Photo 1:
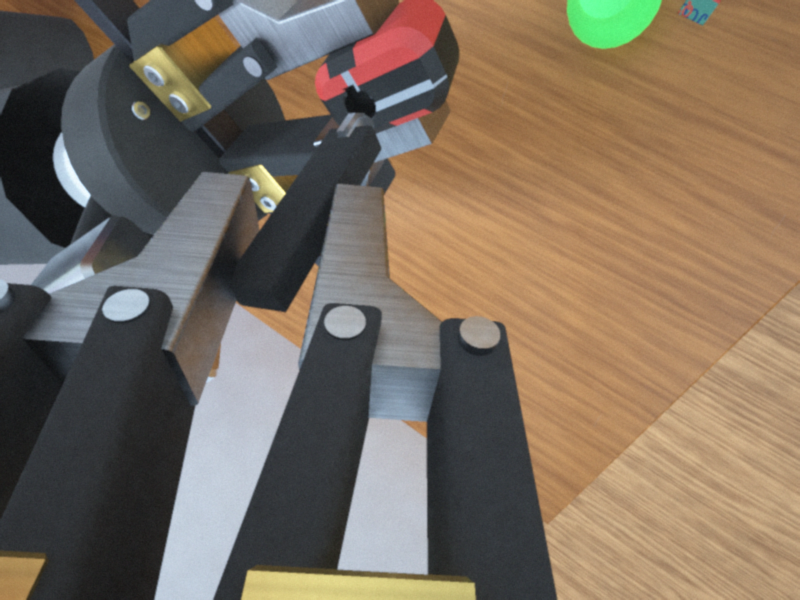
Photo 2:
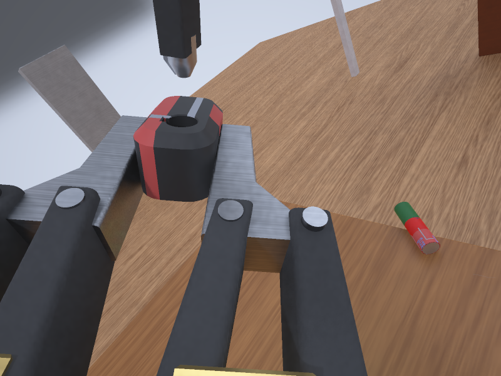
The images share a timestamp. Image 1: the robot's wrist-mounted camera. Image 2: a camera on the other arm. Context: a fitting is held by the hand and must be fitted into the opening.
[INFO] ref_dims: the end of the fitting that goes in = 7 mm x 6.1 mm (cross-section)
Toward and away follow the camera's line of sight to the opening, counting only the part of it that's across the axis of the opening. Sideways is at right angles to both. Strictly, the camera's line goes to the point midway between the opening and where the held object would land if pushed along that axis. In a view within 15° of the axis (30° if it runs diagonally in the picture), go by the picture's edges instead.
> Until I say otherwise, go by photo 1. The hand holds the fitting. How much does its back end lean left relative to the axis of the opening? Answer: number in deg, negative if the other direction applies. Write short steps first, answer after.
Tip at (366, 122)
30 mm back along its center line: (295, 234)
If it were straight, that would be at (314, 230)
The difference has a component of 16.3 px left
At about 6.44 px/mm, that's 16.3 / 6.44 = 2.5 mm
Its back end leans asin(2.5 / 30) = 5° that way, so its tip points right
Answer: 5
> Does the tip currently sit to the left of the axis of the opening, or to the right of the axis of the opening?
right
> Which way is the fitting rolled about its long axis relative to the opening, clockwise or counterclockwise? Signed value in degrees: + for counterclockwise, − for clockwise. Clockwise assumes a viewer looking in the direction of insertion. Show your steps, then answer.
Across its tip, its midline runs from (363, 114) to (369, 129)
Matched to the opening, that would run from (361, 114) to (371, 129)
So it's rolled about 11° clockwise
Answer: -11
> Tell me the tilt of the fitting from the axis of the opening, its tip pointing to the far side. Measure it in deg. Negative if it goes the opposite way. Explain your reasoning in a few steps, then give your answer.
If it were straight, the fitting would be seen about 37° from end-on
It's seen about 44° from end-on
Its back end leans 44 - 37 = 7° to the far side, so its tip points to the near side
Answer: -7
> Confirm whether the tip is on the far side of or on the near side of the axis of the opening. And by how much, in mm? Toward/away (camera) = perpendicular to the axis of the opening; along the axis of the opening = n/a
near side, 4.0 mm
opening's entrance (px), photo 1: (359, 106)
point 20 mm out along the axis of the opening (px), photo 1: (329, 165)
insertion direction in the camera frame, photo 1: [0.23, -0.79, 0.57]
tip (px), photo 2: (183, 75)
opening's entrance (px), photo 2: (182, 120)
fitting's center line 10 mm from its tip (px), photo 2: (179, 24)
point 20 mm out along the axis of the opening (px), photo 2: (176, 17)
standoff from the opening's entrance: 8.6 mm
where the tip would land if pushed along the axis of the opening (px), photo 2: (185, 112)
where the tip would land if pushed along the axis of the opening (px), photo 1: (377, 98)
